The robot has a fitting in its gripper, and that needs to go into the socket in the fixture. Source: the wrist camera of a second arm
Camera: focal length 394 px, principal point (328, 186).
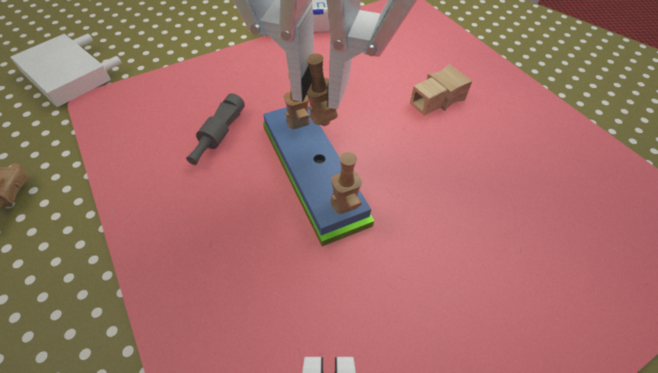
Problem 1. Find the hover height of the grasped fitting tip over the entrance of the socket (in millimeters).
22.9

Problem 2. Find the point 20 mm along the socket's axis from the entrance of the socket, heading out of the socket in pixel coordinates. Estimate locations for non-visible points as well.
(319, 136)

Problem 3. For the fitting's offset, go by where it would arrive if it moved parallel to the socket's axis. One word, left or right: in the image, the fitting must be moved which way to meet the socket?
left

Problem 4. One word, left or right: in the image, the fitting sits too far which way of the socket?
right

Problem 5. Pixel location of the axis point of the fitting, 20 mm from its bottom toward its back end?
(320, 96)

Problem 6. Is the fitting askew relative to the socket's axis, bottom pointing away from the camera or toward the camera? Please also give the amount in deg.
1° away

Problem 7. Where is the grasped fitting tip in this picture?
(325, 122)

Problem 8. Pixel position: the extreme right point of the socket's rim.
(325, 158)

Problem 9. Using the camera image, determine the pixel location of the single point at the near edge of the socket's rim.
(319, 163)

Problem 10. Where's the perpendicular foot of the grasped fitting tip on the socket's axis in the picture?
(319, 133)

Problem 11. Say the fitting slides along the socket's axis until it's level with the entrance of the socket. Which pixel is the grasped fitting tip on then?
(324, 148)

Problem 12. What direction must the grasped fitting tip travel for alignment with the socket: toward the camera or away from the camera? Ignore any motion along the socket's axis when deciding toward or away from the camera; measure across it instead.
toward

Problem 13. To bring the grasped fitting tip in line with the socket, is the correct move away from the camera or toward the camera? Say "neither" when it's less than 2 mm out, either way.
toward

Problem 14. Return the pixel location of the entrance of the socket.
(319, 158)
